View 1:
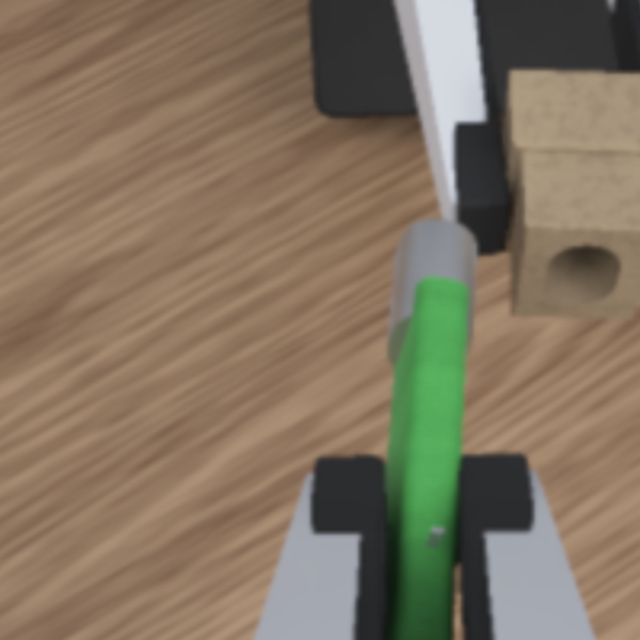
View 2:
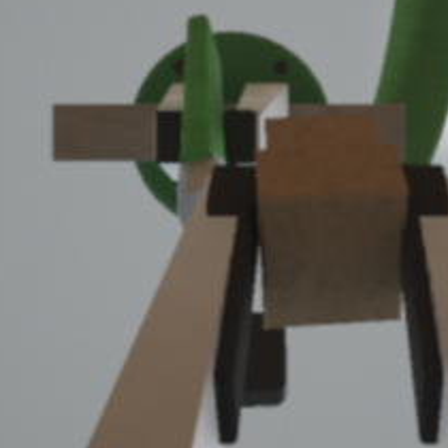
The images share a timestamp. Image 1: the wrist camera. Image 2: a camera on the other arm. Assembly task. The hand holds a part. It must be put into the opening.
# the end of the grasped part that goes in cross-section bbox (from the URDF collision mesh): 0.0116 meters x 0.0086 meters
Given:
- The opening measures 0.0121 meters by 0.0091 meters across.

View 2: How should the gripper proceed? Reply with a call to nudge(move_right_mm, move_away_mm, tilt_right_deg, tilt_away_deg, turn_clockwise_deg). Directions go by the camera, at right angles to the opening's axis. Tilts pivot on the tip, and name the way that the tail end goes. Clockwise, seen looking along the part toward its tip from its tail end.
nudge(18.4, -13.2, 2, -3, -10)

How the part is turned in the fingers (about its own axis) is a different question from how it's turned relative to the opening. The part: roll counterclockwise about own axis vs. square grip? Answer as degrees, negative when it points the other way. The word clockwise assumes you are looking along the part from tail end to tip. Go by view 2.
-12

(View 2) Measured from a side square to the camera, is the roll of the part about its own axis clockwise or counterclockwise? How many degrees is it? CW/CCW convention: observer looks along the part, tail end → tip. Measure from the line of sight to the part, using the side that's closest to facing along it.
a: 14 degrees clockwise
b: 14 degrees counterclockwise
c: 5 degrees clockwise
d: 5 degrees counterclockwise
a
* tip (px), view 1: (435, 252)
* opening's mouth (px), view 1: (581, 275)
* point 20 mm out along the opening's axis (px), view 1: (589, 415)
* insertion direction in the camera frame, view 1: [0.02, -0.87, 0.49]
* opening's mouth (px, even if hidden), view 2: (318, 168)
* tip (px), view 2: (205, 216)
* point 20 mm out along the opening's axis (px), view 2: (308, 107)
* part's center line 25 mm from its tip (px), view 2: (204, 148)
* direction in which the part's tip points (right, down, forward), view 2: [0.13, 0.47, -0.88]
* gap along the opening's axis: 7.3 mm
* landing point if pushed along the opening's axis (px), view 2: (203, 243)
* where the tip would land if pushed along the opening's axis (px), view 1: (436, 201)
